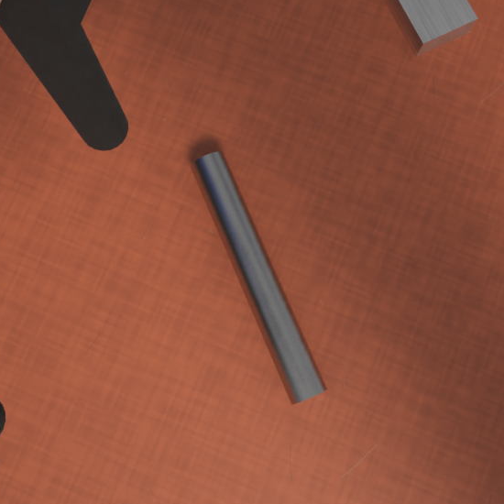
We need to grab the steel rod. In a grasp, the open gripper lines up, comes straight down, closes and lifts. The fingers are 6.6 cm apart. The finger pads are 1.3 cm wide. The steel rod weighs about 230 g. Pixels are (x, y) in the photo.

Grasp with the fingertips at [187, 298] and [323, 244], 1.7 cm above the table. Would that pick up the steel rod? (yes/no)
no
